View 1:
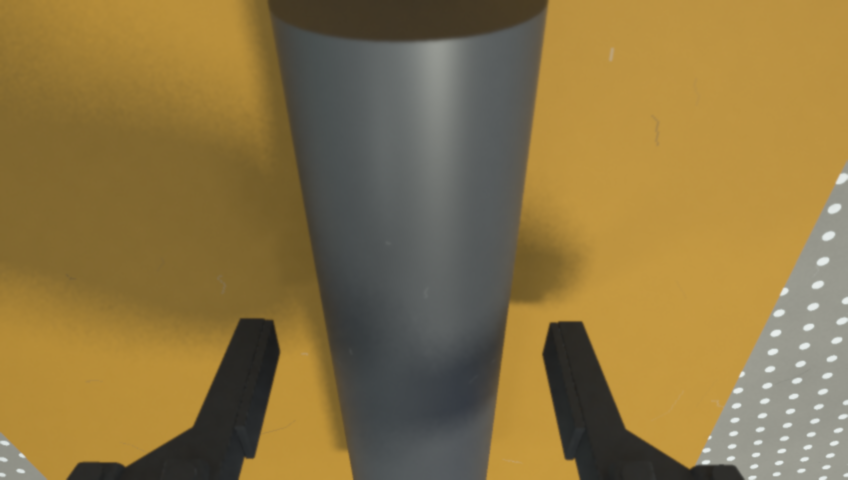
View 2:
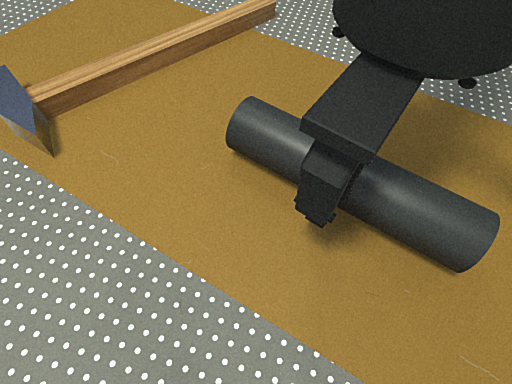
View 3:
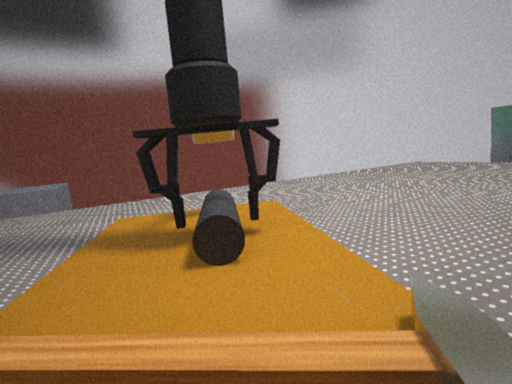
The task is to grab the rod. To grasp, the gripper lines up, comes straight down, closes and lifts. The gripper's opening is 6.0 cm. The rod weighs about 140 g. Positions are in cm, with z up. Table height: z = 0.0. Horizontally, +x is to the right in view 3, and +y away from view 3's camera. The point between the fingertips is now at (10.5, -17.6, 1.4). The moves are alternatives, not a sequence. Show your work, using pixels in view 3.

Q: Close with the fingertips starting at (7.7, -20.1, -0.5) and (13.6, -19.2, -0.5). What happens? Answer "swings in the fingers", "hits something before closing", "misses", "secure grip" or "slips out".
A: Open fingertips: (184, 254) and (253, 245)
Their height above the table: -0.5 cm
Way in: a finger hits the table at (252, 238).
Answer: hits something before closing

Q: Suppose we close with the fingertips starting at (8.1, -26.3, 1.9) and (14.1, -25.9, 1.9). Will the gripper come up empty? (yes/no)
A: Open fingertips: (166, 250) and (257, 240)
Their height above the table: 1.9 cm
Way in: clear.
Between the pads: nothing. They close 0.4 cm to the side of it.
Answer: yes

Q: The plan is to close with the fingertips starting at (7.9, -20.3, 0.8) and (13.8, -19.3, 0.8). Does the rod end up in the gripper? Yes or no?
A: Open fingertips: (185, 240) and (254, 230)
Their height above the table: 0.8 cm
Way in: clear.
The fingers overlap it by 2.9 cm from their tips.
Width at the pads: 3.6 cm
Once gripped, the pads press on it head-on.
Weight: about 140 g
Center of mass: (219, 218), 2.2 cm horizontally from the middle of where it's gripped
The pads can hold that.
Answer: Yes

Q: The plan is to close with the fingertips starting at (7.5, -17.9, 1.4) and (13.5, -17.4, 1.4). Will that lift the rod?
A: Open fingertips: (185, 226) and (250, 219)
Their height above the table: 1.4 cm
Way in: clear.
The fingers overlap it by 2.3 cm from their tips.
Width at the pads: 3.6 cm
Once gripped, the pads press on it head-on.
Weight: about 140 g
Center of mass: (219, 218), 0.1 cm horizontally from the middle of where it's gripped
The pads can hold that.
Answer: Yes

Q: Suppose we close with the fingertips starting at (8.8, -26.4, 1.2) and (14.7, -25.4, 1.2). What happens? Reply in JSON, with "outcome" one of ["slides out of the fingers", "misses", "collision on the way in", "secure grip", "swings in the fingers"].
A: Open fingertips: (178, 260) and (267, 247)
Their height above the table: 1.2 cm
Way in: clear.
Between the pads: nothing. They close 0.3 cm to the side of it.
Answer: {"outcome": "misses"}
